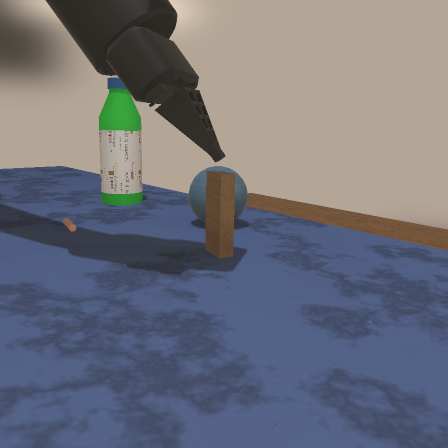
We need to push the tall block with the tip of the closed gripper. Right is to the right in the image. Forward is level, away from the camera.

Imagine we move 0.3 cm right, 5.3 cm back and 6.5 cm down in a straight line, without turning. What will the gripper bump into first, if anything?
Nothing
